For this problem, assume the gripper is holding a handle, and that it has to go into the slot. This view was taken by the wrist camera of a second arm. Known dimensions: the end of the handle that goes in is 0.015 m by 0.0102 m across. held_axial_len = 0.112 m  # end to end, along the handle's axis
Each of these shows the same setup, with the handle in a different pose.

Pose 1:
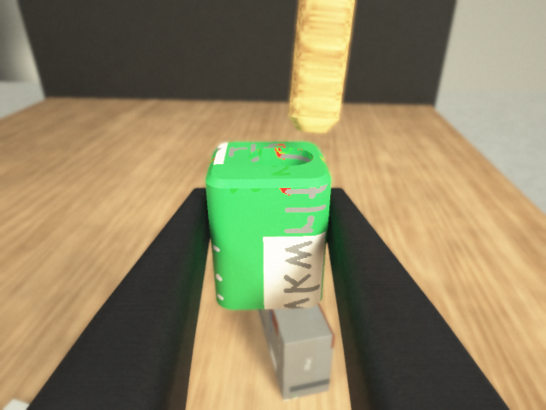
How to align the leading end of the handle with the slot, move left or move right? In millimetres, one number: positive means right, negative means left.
-9.2
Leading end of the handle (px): (311, 130)

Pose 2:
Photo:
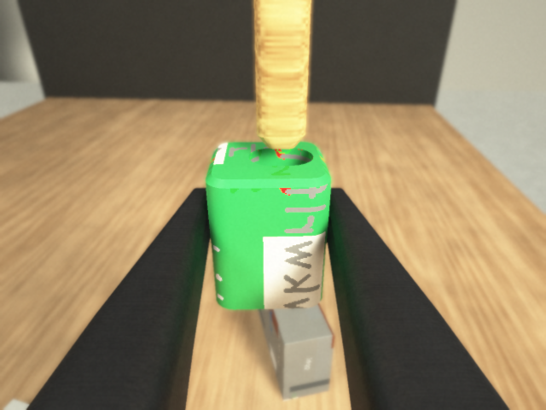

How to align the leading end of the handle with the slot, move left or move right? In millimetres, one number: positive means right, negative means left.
0.0
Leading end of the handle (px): (281, 145)

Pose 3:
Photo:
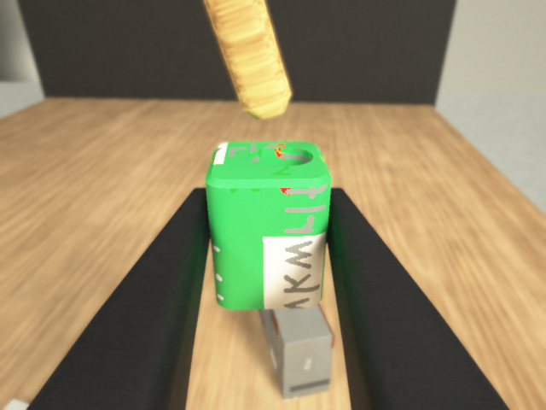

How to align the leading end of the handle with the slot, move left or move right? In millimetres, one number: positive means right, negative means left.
3.2
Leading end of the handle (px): (270, 114)

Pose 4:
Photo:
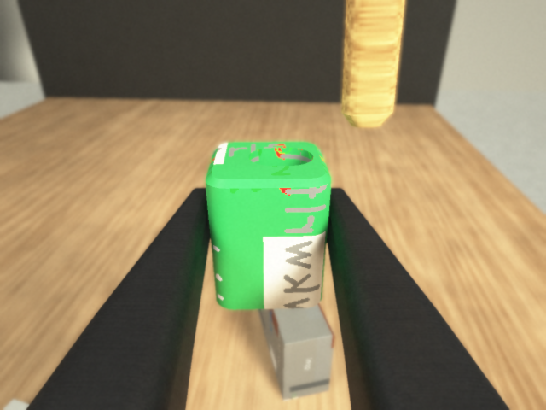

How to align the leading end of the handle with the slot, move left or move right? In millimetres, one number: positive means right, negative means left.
-25.1
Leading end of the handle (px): (365, 124)

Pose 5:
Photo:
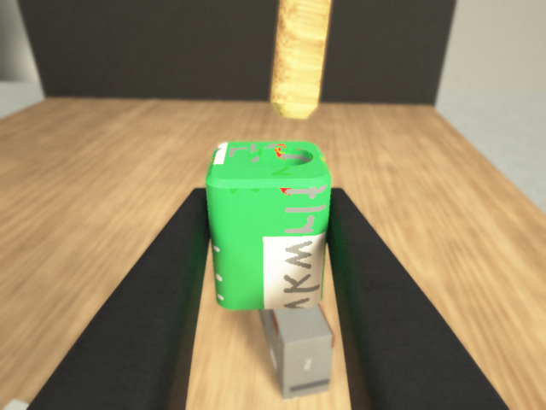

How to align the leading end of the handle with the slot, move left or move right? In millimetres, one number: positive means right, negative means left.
-3.3
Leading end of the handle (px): (292, 117)

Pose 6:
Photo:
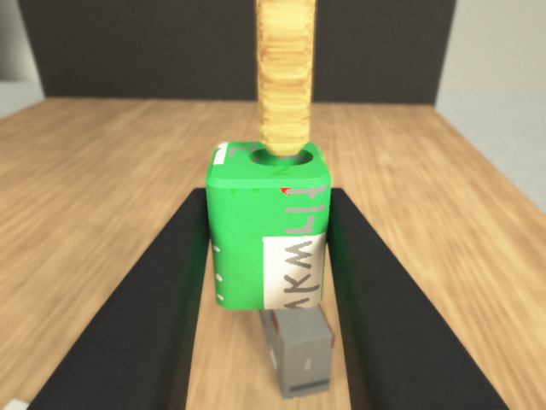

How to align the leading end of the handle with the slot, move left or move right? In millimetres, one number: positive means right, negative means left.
-0.8
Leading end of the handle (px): (283, 152)

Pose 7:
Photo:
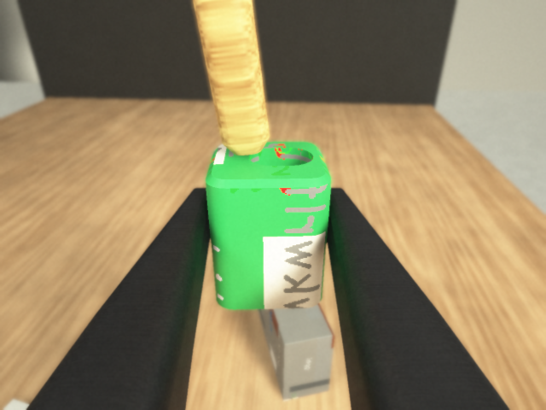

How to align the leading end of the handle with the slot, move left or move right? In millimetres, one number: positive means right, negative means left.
10.3
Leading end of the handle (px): (247, 150)
